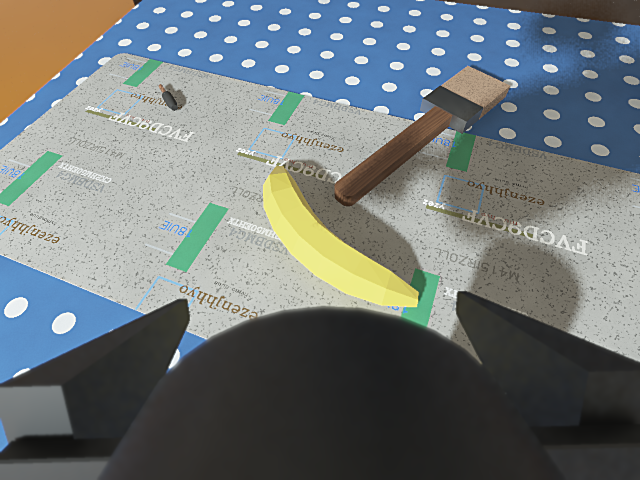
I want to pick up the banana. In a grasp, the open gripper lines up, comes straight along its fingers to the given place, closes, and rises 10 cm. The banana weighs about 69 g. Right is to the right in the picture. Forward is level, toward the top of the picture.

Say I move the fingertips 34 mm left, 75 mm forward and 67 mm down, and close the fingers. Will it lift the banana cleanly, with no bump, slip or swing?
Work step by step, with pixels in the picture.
Open fingertips: [189, 243] and [352, 239]
Their height above the table: 20 mm
Way in: a finger hits the banana at [354, 254].
Answer: No
